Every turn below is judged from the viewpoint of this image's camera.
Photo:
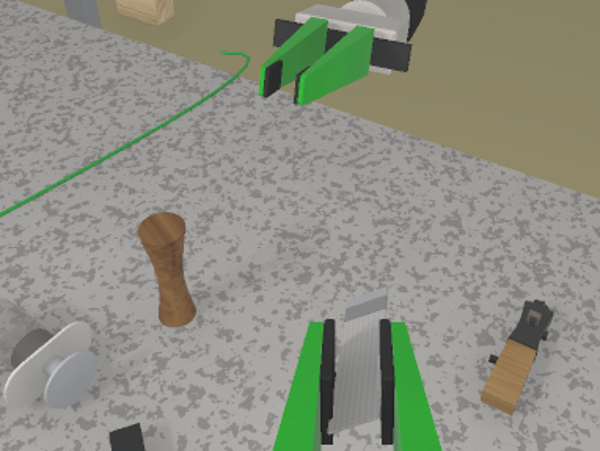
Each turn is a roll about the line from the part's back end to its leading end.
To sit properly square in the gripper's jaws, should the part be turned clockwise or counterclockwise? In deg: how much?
23° clockwise
